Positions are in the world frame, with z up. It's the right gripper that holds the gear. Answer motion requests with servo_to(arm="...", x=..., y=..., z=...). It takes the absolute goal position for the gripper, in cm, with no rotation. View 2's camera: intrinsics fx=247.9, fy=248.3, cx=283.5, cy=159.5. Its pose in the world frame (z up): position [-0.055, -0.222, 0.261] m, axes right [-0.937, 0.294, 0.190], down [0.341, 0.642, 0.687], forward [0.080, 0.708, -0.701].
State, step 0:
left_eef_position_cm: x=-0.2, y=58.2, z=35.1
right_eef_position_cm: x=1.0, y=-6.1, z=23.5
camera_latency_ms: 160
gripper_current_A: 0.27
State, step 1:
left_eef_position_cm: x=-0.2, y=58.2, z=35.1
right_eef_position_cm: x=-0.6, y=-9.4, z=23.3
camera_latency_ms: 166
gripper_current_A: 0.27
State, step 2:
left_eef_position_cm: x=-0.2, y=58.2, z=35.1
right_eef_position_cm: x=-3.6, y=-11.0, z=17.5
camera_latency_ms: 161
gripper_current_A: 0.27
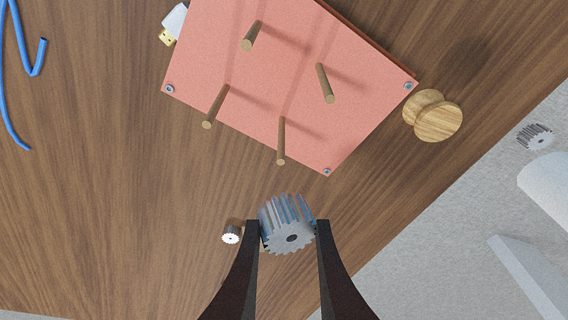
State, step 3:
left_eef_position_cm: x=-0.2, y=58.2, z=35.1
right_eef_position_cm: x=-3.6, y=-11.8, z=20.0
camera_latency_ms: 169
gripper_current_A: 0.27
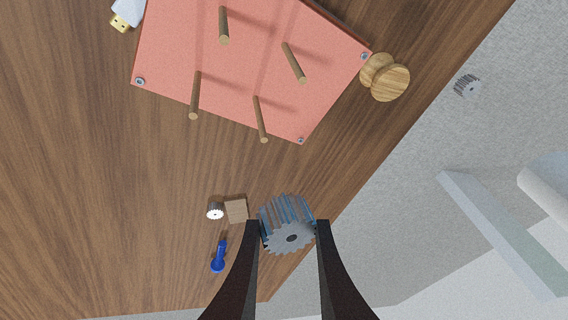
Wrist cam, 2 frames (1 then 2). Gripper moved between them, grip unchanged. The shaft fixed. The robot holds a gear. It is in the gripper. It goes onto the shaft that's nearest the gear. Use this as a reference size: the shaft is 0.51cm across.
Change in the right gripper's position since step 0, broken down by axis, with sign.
x=-4.6, y=-5.7, z=-3.5
